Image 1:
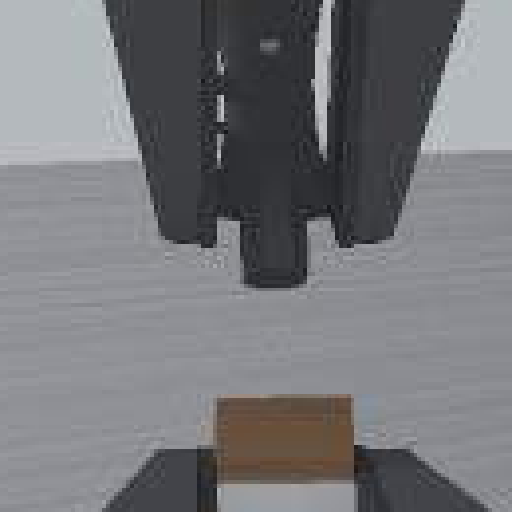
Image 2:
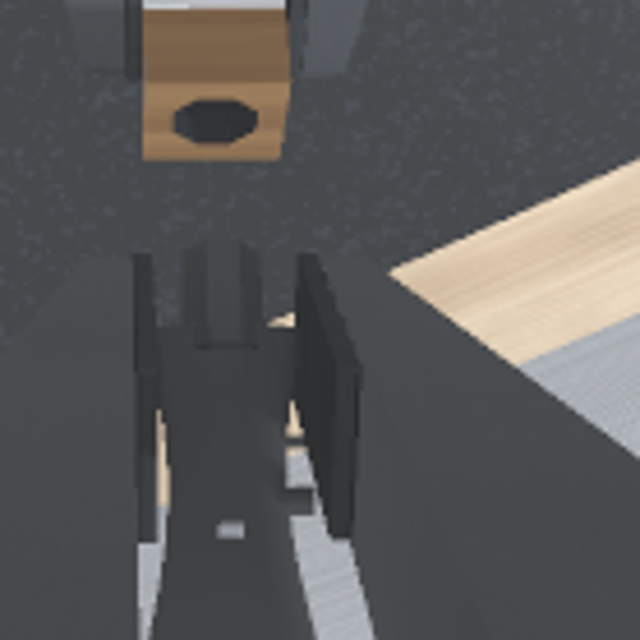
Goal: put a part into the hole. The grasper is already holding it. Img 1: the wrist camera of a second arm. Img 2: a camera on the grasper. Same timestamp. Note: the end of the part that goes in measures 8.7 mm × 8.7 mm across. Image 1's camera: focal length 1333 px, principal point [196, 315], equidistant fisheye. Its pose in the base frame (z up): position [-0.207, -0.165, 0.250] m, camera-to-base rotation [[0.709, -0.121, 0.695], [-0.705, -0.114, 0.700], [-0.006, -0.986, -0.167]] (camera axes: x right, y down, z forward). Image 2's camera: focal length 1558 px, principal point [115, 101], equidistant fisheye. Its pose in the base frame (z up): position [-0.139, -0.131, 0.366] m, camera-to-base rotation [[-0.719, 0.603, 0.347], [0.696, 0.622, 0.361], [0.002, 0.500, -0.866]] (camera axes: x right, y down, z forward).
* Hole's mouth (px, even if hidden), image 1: [279, 412]
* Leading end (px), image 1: [275, 279]
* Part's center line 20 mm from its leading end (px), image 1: [270, 141]
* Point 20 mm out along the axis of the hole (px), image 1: [274, 264]
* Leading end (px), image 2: [220, 257]
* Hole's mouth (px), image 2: [214, 121]
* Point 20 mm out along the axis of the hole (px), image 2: [220, 274]
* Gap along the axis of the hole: 18 mm
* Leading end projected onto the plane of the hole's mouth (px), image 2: [214, 121]
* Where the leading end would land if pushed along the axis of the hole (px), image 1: [279, 412]
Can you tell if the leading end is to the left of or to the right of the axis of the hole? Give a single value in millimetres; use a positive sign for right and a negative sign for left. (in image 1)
0
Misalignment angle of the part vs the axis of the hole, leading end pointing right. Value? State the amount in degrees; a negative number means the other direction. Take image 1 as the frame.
0
